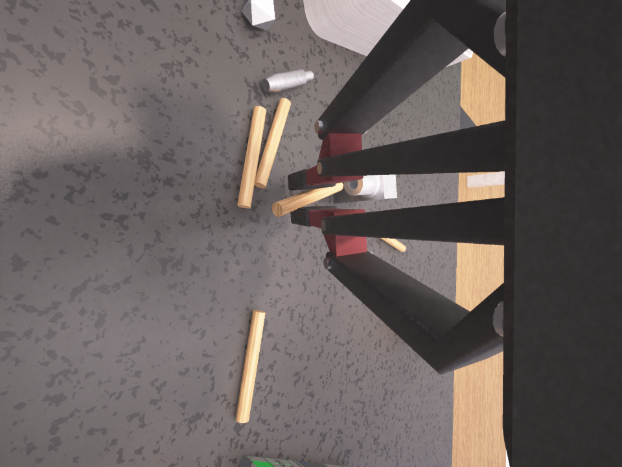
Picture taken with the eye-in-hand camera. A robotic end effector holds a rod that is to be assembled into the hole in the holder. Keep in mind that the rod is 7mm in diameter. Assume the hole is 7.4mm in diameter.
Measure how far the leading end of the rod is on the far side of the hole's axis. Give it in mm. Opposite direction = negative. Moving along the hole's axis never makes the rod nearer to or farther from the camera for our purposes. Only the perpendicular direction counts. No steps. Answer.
5.2
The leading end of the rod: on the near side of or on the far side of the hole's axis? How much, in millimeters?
Far side, 5.2 mm
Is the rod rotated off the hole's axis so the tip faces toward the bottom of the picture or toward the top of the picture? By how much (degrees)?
Up, 11°
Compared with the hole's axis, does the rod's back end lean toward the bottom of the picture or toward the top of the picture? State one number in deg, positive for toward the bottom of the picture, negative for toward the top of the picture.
11
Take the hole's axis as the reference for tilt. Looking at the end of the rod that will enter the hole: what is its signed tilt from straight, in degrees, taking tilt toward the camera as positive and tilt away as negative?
-6°
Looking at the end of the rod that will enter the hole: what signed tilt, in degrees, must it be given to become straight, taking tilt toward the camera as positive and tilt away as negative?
6°
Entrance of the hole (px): (353, 183)
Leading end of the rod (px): (338, 185)
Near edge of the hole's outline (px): (358, 183)
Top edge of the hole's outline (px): (353, 177)
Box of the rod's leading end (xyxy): [333, 179, 343, 191]
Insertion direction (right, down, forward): [0.68, -0.13, 0.72]
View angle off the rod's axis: 33°
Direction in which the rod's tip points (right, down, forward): [0.58, -0.33, 0.74]
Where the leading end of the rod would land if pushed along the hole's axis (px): (346, 185)
